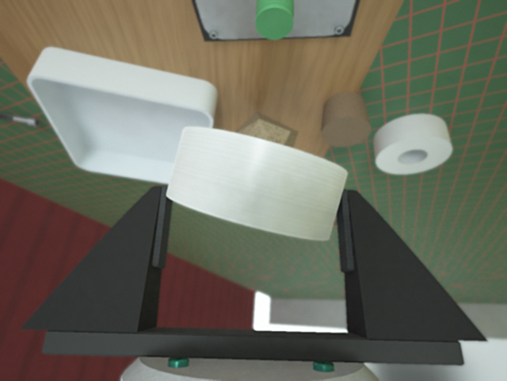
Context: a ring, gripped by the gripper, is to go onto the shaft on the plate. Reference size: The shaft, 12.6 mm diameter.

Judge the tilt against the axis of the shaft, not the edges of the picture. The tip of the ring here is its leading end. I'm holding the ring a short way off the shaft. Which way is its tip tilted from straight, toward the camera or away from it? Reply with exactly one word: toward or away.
toward
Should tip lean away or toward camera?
away
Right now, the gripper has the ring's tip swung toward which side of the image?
Right
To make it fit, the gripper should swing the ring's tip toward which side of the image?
Left
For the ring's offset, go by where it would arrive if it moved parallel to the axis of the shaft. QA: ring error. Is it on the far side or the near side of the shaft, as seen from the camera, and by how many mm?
Far side, 15 mm
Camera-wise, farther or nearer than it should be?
Farther
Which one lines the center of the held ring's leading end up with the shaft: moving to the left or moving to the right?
right
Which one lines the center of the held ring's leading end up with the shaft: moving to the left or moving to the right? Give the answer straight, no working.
right
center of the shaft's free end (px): (274, 24)
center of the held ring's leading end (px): (264, 152)
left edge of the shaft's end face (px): (255, 24)
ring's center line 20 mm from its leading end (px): (249, 209)
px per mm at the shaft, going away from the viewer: 2.5
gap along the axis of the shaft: 39 mm
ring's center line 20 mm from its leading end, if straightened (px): (261, 209)
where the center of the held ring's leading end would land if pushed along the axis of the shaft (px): (269, 58)
